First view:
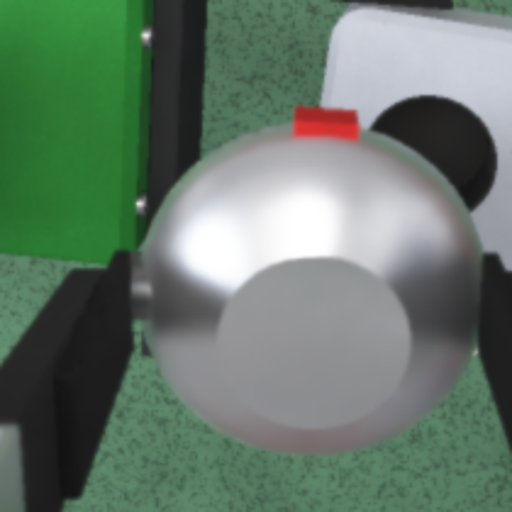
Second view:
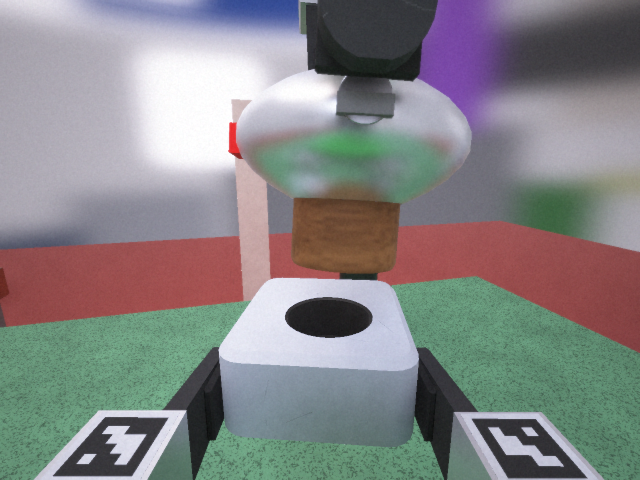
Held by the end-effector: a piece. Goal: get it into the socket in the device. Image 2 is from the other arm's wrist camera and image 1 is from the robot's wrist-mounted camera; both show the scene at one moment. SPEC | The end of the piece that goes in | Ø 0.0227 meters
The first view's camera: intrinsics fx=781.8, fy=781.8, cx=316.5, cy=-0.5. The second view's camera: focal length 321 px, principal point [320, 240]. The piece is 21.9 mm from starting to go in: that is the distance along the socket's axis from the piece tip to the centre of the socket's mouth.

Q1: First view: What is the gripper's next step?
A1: Tilt the piece's back end 8° left and 3° towards the camera, pivoting on its tip. Move the piece 19.1 mm right and 3.7 mm towards the camera. Then push it straight in.
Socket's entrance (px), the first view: [428, 160]
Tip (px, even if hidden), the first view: [312, 206]
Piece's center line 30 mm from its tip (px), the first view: [313, 310]
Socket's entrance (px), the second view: [328, 314]
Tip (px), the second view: [342, 263]
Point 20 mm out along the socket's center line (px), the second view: [329, 249]
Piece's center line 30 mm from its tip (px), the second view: [351, 122]
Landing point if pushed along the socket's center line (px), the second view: [340, 352]
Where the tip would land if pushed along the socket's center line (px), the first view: [327, 162]
